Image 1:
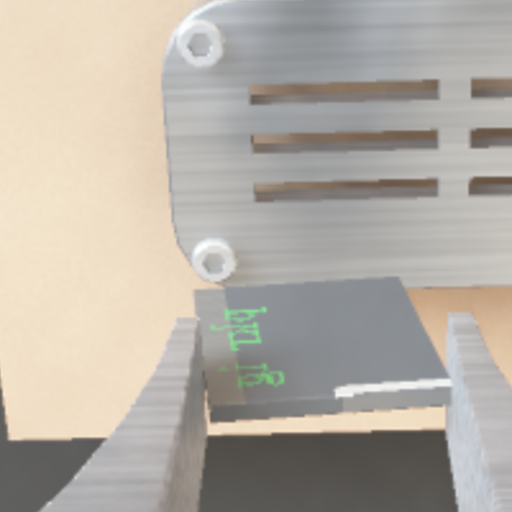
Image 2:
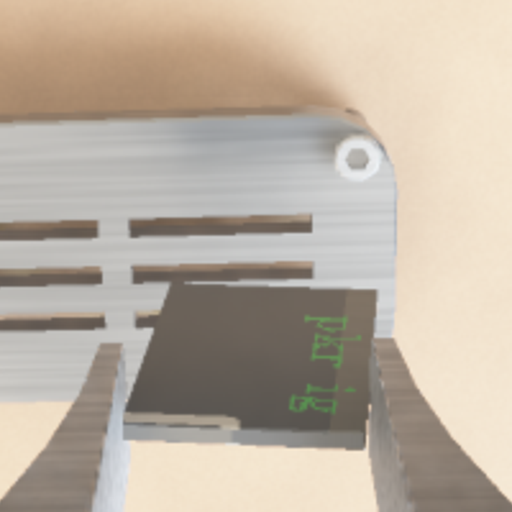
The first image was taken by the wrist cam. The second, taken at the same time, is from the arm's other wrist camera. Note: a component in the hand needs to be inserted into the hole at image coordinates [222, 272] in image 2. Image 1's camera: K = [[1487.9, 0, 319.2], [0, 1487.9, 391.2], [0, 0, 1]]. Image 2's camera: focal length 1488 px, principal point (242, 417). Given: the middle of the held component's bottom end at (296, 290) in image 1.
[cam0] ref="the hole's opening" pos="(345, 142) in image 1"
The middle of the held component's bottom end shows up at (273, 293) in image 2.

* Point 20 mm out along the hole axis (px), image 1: (348, 194)
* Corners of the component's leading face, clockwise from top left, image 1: (192, 288), (398, 275), (398, 292), (193, 305)
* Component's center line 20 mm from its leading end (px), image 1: (317, 357)
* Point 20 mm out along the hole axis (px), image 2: (221, 333)
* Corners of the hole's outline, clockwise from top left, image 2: (130, 265), (313, 260), (313, 279), (132, 283)
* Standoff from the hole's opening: 28.2 mm
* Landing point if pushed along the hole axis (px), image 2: (268, 210)
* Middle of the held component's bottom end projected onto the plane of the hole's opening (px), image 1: (298, 205)
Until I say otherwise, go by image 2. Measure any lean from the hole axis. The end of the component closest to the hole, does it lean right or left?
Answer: It leans right.
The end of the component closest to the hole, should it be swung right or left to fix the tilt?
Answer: It should be swung left.
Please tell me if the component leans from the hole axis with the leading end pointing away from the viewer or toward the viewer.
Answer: Toward
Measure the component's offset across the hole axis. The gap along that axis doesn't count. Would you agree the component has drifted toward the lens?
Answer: Yes
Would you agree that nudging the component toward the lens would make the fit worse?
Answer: Yes
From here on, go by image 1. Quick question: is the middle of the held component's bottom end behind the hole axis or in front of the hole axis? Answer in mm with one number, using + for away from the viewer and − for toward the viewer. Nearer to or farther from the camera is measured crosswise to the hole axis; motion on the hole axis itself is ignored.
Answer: 8.6
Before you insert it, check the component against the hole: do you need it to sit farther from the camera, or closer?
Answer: Closer
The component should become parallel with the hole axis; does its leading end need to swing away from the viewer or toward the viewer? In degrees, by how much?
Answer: 3° toward
